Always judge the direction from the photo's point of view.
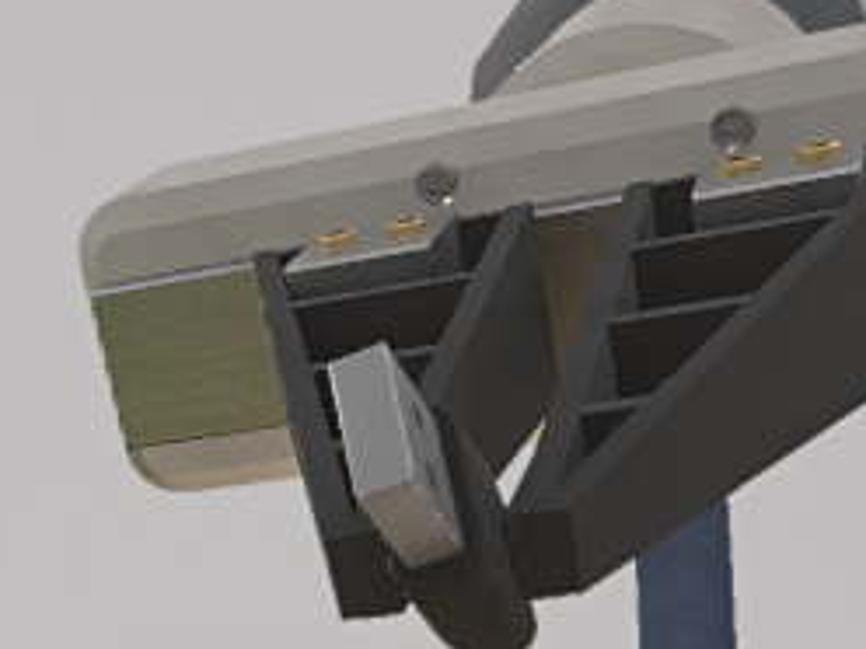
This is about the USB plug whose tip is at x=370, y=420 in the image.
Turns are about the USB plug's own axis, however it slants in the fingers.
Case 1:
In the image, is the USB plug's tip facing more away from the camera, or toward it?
toward
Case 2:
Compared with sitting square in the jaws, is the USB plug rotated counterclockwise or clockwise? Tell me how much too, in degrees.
counterclockwise, 12°
